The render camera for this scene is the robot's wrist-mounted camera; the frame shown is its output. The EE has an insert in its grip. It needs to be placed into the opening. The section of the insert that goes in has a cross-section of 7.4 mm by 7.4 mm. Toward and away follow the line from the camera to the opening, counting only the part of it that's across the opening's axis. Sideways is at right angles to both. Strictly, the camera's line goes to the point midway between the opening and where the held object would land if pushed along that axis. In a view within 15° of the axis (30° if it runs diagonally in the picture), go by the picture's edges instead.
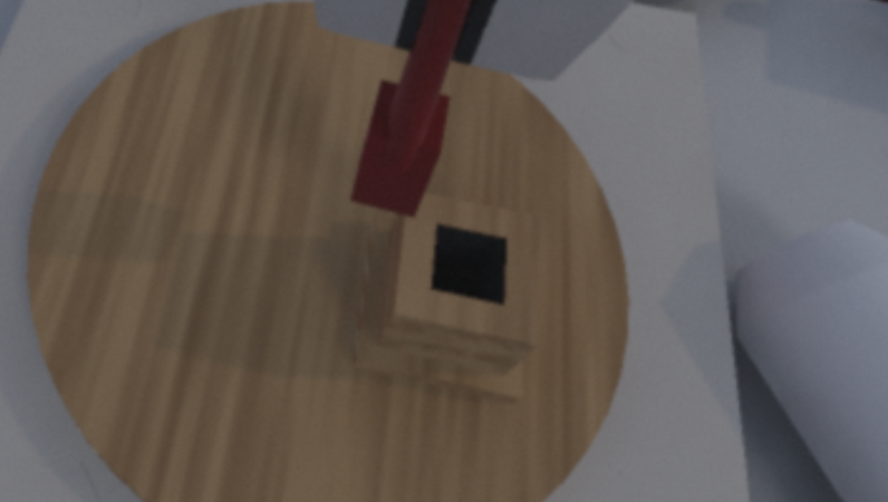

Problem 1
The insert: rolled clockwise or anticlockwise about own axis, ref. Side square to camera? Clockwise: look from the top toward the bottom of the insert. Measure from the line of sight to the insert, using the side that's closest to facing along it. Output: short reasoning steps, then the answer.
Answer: Across its bottom, its midline runs from (355, 175) to (418, 192)
Square to the camera, that would run from (356, 173) to (418, 194)
So it's rolled about 6° anticlockwise
Answer: Anticlockwise
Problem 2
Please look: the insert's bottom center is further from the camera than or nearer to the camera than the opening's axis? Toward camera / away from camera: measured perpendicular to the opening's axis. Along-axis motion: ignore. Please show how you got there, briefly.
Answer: Bottom at (387, 183), opening at (469, 263)
Gap along the axis ≈ 0.8 mm
Pushed straight in, it lands at (385, 187)
Its miss has a component of 26.8 px further from the camera
Scale that way ≈ 7.79 px/mm
Offset = 26.8 / 7.79 = 3.4 mm
Answer: Further
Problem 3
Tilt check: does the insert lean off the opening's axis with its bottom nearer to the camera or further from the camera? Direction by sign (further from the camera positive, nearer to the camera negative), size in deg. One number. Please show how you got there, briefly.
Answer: Bottom at (387, 183)
30 mm back along its center line: (445, 10)
If it were straight, that would be at (450, 27)
The difference has a component of 13.7 px further from the camera
At about 8.87 px/mm, that's 13.7 / 8.87 = 1.5 mm
Its top leans asin(1.5 / 30) = 3° that way, so its bottom points nearer to the camera
Answer: -3
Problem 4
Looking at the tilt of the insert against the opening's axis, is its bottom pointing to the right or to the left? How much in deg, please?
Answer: Right, 2°
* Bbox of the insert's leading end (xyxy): [349, 150, 423, 219]
